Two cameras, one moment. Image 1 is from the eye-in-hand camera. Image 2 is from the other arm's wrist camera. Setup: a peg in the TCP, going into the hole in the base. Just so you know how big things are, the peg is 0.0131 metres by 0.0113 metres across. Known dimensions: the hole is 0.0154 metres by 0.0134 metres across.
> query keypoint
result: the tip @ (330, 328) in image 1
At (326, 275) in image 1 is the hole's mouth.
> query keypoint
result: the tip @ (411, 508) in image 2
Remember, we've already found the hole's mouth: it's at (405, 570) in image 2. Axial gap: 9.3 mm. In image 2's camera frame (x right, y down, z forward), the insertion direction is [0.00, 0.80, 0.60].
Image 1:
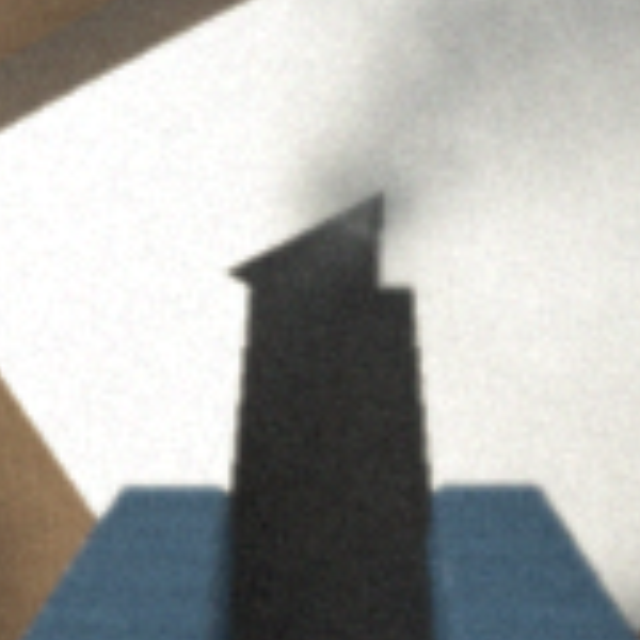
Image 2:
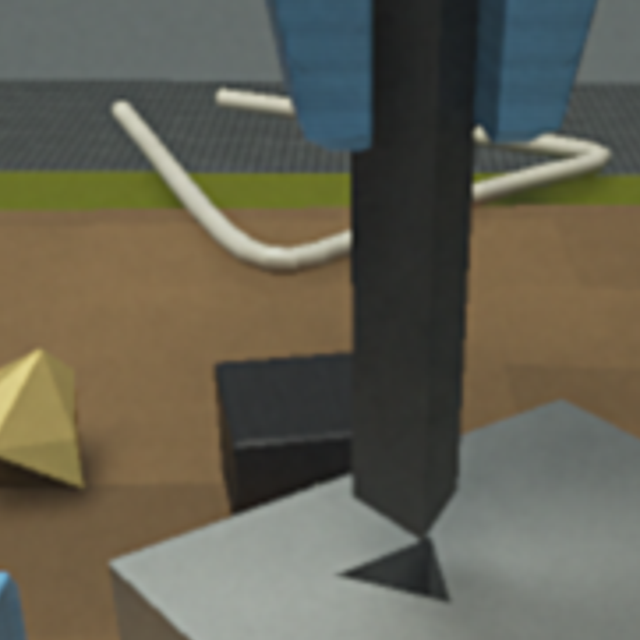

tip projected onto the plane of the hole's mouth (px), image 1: (330, 283)
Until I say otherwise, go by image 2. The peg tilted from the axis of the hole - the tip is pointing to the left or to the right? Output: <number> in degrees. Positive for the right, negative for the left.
0.0
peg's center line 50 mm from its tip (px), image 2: (422, 54)
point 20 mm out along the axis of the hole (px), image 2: (409, 424)
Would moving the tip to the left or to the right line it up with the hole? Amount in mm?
left, 0.5 mm
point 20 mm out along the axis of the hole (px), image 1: (326, 378)
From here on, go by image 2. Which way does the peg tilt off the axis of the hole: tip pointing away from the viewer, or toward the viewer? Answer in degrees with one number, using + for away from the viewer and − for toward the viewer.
0.0
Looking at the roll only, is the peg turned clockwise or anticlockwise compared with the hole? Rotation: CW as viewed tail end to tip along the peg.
clockwise
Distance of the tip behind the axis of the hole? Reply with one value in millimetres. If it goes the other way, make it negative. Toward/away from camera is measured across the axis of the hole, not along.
-0.6
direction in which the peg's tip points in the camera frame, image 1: [0.00, -0.53, 0.85]
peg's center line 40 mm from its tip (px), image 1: (330, 592)
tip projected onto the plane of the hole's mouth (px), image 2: (409, 573)
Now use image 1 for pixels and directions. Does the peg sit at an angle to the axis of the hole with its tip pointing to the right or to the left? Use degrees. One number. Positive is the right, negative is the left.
0.0
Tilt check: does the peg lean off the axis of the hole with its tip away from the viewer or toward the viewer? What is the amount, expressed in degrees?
0.0°
